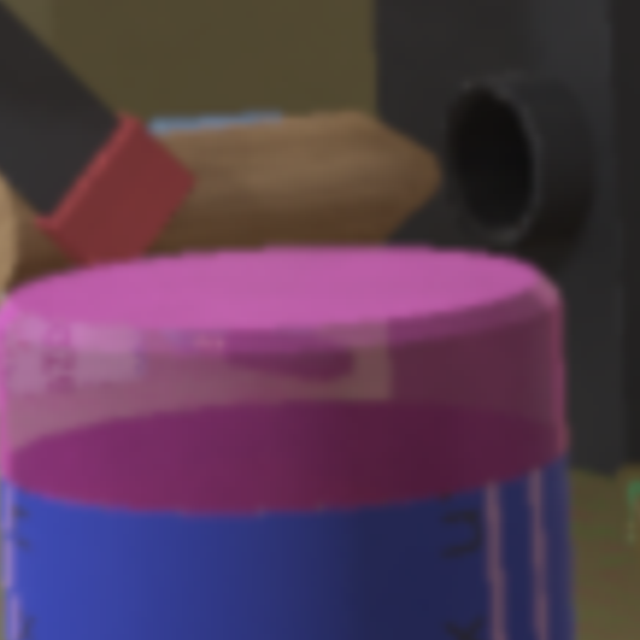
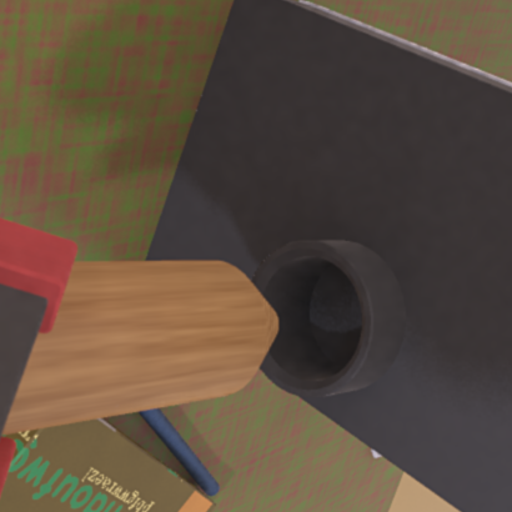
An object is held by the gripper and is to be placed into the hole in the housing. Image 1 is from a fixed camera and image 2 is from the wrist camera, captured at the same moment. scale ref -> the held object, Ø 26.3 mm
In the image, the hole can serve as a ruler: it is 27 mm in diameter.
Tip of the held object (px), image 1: (427, 172)
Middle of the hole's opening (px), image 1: (487, 164)
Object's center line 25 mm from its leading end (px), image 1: (317, 185)
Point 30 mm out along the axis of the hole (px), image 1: (357, 180)
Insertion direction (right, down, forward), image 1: [0.87, -0.07, 0.49]
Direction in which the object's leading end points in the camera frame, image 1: [0.87, -0.06, 0.49]
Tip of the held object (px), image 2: (262, 323)
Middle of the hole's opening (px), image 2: (304, 319)
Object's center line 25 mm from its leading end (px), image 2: (180, 331)
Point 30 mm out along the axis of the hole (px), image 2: (213, 327)
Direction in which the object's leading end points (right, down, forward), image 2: [0.65, -0.05, 0.76]
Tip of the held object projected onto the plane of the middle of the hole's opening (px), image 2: (303, 320)
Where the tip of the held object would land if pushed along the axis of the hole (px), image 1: (488, 165)
